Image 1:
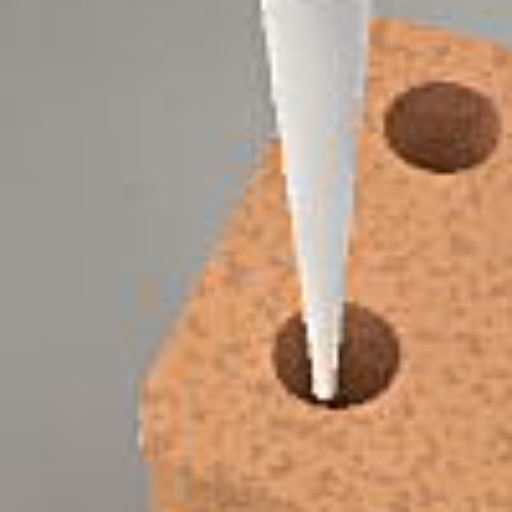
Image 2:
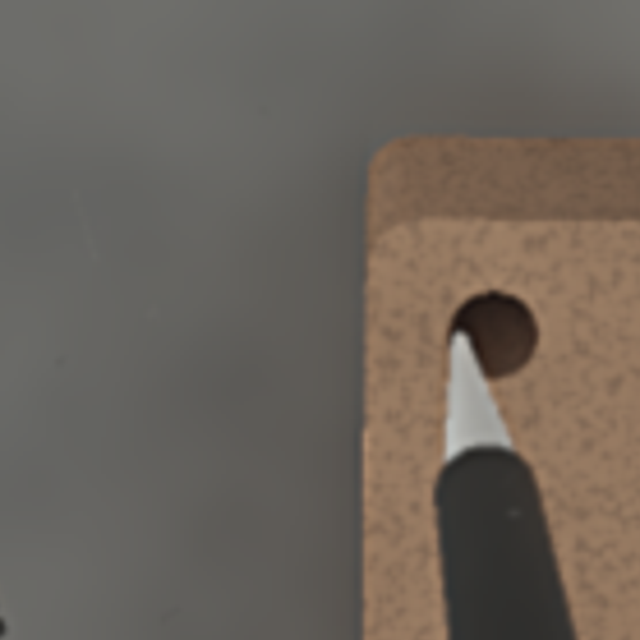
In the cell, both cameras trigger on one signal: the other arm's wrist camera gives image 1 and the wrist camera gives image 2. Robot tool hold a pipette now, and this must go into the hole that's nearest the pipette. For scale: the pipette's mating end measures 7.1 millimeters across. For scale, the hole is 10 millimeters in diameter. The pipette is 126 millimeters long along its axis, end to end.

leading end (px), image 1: x=325, y=391
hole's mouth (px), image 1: x=336, y=354
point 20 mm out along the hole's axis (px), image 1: x=334, y=190
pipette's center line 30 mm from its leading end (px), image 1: x=319, y=132
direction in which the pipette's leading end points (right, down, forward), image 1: [-0.02, 0.53, 0.85]
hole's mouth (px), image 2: x=492, y=335
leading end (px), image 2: x=459, y=339
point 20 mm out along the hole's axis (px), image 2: x=505, y=390
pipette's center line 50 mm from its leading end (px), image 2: x=487, y=502
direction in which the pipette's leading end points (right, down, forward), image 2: [-0.01, -0.30, 0.96]
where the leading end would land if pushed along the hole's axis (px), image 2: x=459, y=339
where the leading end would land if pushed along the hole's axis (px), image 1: x=325, y=392
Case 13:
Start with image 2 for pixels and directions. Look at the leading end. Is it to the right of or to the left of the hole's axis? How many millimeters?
left, 3.6 mm
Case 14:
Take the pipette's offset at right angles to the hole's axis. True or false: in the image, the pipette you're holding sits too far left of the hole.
True
